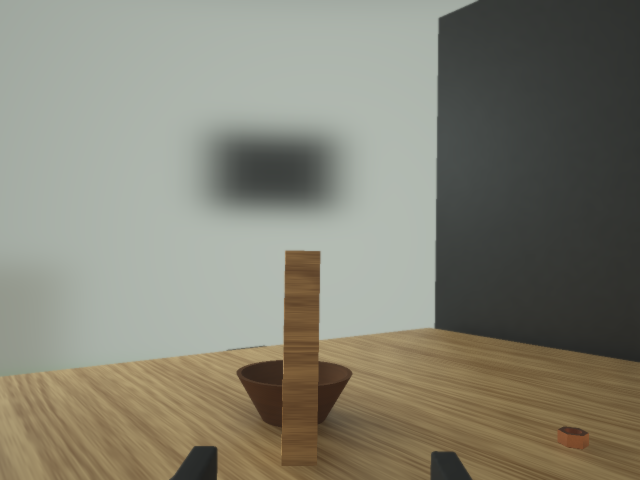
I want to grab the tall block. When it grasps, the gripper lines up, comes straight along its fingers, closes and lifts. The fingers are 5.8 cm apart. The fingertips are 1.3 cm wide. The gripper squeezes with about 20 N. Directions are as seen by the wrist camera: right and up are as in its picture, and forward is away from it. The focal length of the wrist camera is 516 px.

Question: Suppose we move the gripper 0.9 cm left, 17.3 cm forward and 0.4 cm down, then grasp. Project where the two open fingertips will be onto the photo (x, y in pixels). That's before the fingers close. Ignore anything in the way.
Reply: (259, 351) and (355, 353)

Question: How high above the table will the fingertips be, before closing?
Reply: 6.1 cm

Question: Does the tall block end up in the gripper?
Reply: Yes
